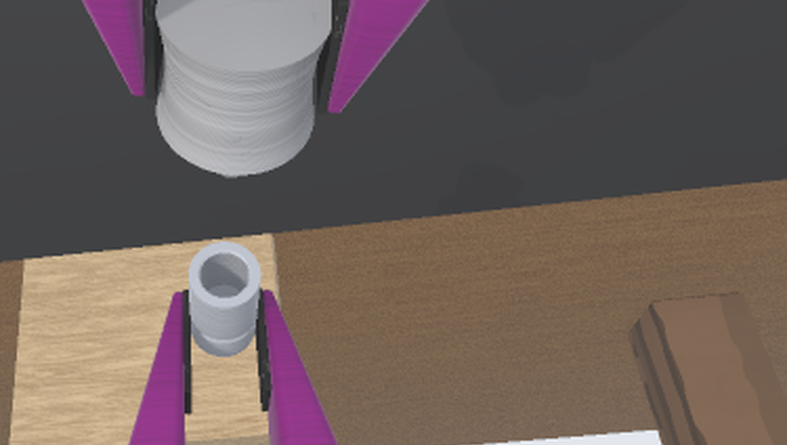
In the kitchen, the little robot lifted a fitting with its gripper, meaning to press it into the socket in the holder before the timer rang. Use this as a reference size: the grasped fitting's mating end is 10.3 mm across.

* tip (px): [230, 163]
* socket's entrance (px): [224, 273]
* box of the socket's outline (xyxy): [200, 251, 249, 296]
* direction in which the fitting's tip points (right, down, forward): [-0.04, 0.65, 0.76]
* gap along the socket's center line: 37.1 mm
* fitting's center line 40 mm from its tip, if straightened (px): [236, 18]
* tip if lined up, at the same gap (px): [228, 181]
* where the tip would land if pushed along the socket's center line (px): [227, 257]

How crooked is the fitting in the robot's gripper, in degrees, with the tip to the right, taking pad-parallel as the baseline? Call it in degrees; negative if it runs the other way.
0.0

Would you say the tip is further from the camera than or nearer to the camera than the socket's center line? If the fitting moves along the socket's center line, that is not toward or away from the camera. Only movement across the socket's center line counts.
further

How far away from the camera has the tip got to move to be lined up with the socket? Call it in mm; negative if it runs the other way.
-4.0

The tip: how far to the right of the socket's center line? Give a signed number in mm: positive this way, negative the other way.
0.4

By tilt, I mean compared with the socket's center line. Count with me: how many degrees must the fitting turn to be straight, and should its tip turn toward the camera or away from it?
1.6 degrees, away from the camera.

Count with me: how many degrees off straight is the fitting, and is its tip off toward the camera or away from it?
1.6 degrees, toward the camera.
